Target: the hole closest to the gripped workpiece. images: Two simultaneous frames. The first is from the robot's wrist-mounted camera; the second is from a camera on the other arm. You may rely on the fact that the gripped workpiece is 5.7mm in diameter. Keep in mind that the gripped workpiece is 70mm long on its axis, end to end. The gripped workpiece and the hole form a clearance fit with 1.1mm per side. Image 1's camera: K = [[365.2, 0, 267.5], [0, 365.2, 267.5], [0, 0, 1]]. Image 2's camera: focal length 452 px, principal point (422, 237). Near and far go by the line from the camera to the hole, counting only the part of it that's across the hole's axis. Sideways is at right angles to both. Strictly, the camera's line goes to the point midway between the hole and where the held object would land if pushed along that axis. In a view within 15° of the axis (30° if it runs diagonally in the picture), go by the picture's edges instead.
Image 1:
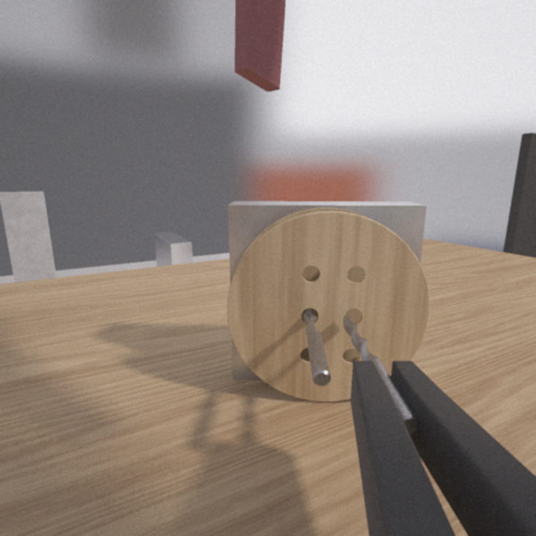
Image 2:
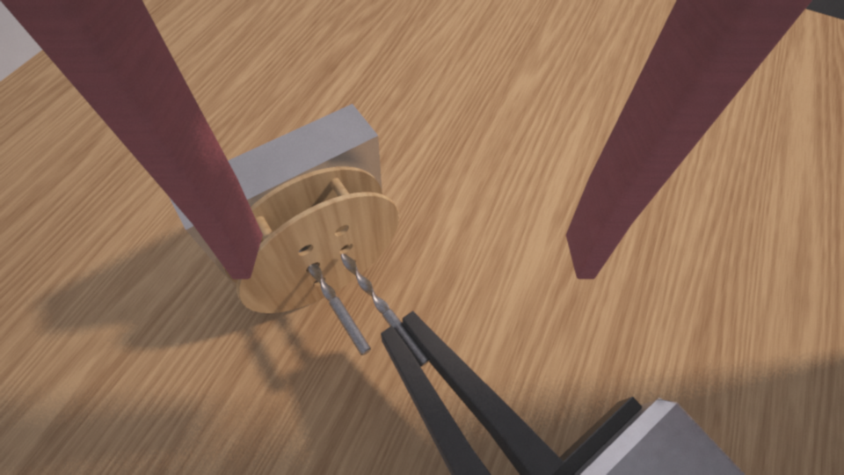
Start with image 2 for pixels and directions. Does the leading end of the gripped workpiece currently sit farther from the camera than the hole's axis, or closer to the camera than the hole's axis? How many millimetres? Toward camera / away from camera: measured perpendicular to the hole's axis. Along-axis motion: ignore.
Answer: 0.4 mm farther
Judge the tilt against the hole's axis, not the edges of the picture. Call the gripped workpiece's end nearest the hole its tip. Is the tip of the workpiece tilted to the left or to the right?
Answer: The tip is tilted to the left.
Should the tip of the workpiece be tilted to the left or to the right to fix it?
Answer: The tip should be tilted to the right.
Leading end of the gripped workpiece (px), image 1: (347, 320)
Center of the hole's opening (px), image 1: (353, 316)
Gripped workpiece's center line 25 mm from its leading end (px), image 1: (362, 346)
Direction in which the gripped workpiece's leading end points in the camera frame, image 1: [-0.02, -0.25, 0.97]
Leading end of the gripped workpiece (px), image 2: (343, 255)
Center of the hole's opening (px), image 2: (346, 248)
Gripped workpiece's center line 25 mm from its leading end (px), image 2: (371, 291)
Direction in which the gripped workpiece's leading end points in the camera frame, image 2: [-0.61, -0.71, 0.35]
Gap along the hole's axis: 2.2 mm
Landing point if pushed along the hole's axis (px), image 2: (341, 252)
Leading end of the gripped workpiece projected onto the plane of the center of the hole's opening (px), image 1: (346, 318)
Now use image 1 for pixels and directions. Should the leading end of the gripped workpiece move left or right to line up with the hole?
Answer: Right
